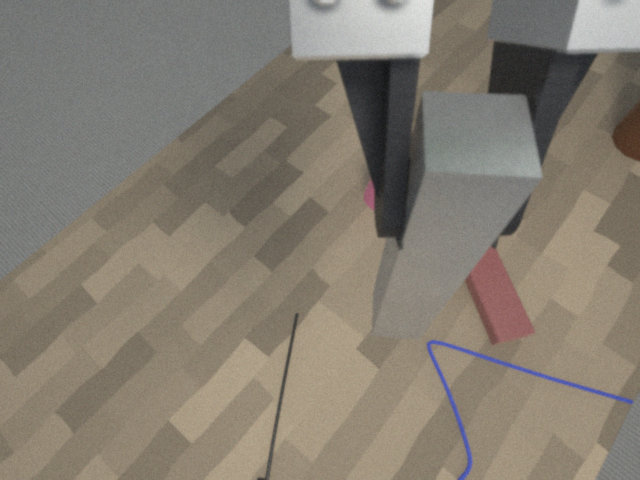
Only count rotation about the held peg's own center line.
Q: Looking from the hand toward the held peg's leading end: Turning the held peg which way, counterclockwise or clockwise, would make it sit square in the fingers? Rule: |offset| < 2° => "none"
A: counterclockwise

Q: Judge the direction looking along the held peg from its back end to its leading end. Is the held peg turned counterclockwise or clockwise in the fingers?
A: clockwise

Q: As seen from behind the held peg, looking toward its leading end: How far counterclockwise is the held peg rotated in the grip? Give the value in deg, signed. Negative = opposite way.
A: -5
